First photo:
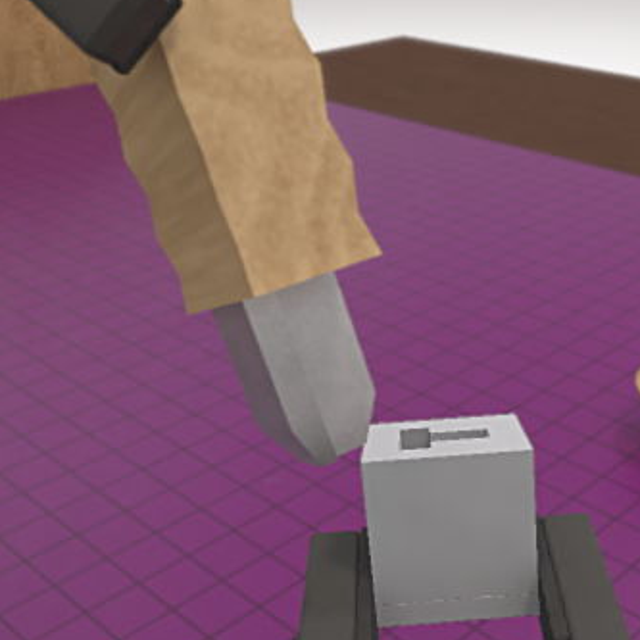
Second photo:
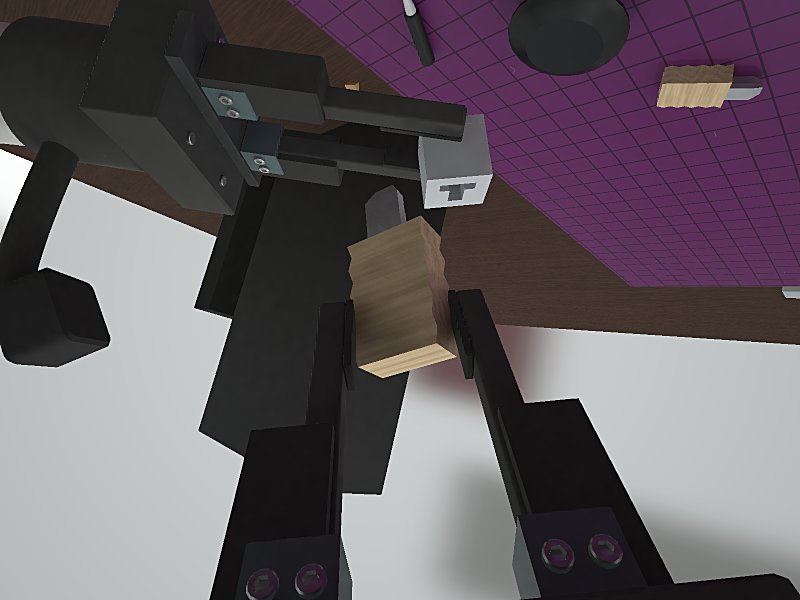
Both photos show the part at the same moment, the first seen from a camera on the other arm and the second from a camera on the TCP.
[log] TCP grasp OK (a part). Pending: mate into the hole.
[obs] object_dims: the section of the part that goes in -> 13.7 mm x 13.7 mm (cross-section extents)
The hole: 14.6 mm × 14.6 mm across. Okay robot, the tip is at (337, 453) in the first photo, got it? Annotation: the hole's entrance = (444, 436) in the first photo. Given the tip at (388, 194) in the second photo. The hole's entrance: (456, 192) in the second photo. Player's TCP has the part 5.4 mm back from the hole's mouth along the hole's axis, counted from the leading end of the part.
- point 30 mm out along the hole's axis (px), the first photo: (430, 243)
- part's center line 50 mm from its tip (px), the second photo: (401, 311)
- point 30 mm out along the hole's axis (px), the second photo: (465, 261)
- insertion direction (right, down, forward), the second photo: [-0.09, -0.96, 0.25]
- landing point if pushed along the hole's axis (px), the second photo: (387, 181)
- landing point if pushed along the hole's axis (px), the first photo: (341, 492)
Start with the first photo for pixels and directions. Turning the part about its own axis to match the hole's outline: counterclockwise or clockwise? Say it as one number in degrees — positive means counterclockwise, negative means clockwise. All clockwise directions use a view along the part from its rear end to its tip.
-28
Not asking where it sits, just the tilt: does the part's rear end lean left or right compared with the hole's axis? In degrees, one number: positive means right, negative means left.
-14
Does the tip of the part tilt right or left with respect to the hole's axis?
right
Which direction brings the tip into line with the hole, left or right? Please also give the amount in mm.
right, 16 mm
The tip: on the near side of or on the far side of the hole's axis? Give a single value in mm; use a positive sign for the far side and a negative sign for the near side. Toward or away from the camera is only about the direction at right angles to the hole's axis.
-28
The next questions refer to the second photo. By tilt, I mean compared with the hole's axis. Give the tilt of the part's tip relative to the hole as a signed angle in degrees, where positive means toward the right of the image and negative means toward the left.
-2°
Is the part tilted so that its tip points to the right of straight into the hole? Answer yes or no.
no
